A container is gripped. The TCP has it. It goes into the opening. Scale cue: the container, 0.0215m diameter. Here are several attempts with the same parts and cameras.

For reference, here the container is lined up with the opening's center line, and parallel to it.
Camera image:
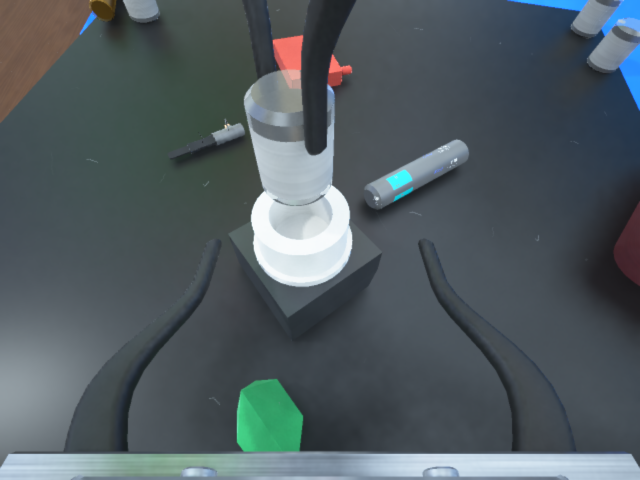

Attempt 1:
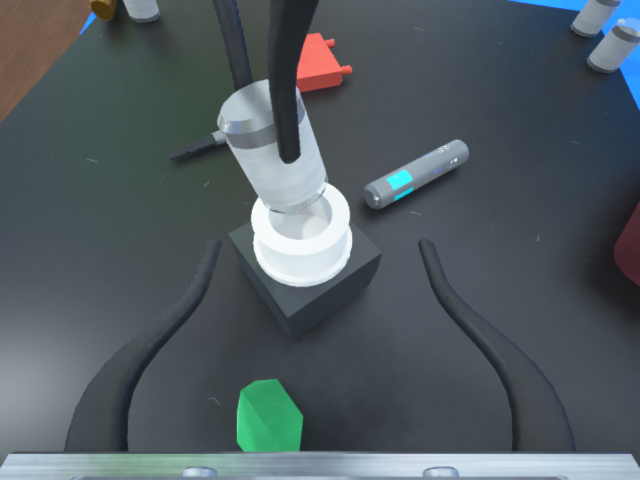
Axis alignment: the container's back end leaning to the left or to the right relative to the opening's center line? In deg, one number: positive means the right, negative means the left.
-14.1

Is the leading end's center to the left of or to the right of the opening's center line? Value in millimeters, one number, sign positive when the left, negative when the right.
0.8

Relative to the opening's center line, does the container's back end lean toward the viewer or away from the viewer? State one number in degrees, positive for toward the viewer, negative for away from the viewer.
-6.2

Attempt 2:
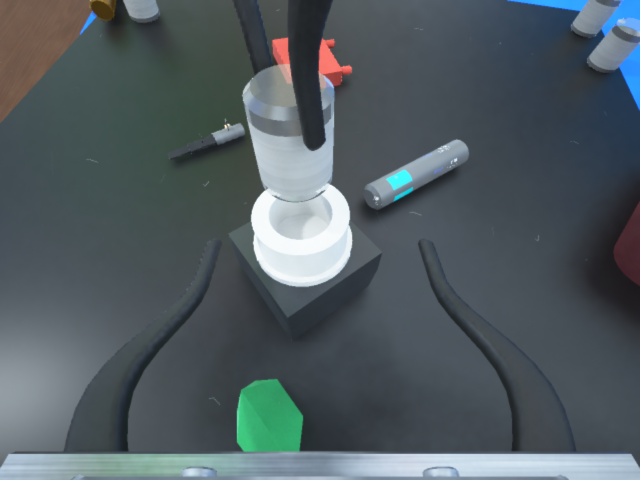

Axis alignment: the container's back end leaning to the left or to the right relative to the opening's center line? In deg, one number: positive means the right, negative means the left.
-0.1

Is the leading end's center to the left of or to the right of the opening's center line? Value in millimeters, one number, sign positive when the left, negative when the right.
0.0

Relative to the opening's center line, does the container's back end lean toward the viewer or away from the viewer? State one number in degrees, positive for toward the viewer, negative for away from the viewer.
0.1

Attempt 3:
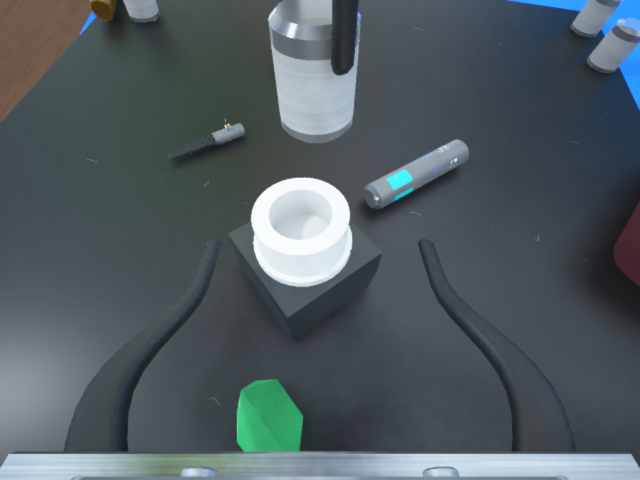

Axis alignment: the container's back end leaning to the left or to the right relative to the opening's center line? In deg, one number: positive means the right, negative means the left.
0.0

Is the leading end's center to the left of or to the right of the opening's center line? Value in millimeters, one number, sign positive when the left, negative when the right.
-6.9

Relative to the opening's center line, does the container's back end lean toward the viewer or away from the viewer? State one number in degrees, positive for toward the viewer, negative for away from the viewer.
0.0

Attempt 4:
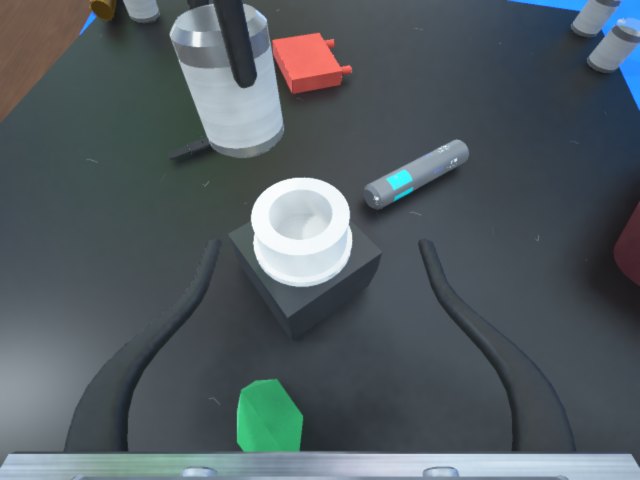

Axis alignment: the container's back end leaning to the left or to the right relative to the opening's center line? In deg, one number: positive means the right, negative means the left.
-1.5

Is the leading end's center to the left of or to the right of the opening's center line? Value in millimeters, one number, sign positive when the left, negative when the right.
12.4

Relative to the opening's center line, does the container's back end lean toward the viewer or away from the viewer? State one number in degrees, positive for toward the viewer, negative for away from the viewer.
-4.9

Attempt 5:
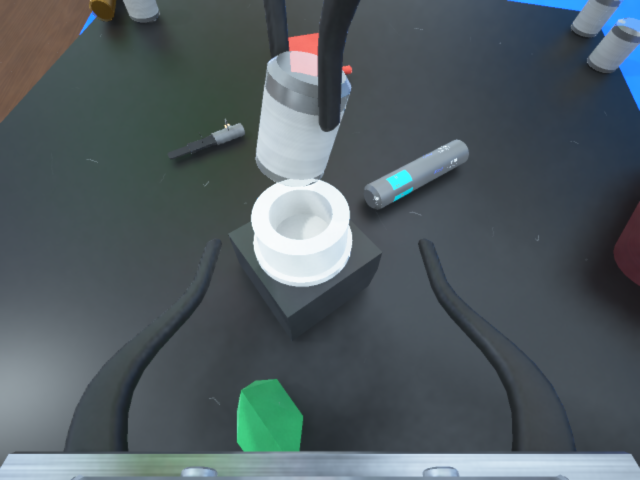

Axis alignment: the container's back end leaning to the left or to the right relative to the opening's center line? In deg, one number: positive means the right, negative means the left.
15.7

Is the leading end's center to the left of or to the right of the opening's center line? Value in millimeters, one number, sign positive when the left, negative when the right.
2.1

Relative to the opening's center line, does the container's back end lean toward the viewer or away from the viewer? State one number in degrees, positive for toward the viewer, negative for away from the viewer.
-4.6

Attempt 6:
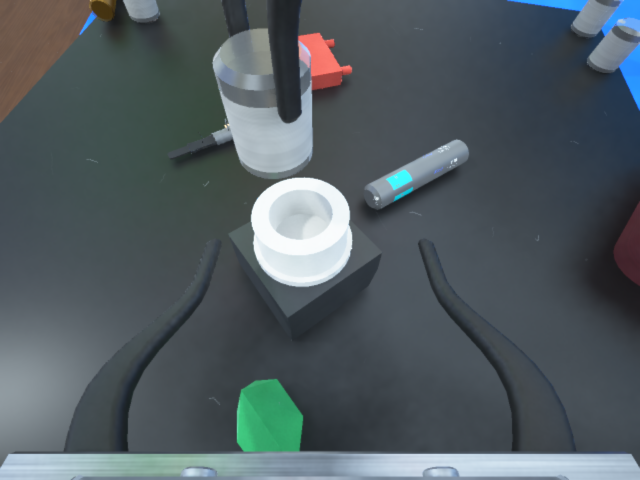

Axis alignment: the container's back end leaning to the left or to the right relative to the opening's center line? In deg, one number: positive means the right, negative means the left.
0.6

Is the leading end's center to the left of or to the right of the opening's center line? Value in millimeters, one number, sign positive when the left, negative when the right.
5.3

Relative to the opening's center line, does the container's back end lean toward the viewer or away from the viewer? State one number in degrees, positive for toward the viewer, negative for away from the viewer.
3.7

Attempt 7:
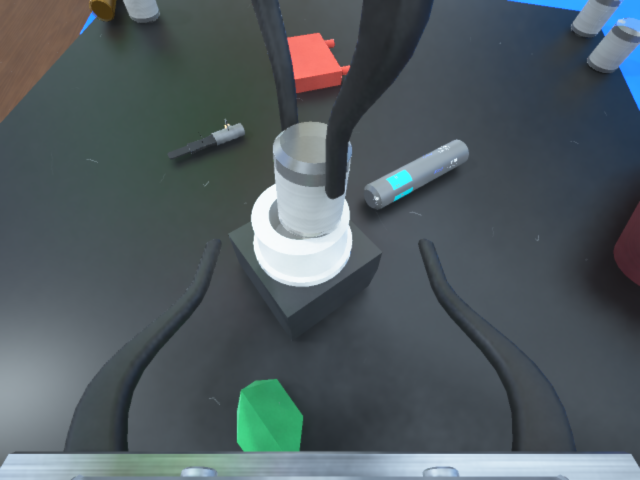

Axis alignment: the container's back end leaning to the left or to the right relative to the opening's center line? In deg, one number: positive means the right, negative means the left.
3.6

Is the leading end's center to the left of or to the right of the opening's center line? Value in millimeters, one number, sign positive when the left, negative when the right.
-3.2

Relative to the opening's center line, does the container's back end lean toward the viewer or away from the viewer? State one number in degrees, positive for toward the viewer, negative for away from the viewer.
-1.8
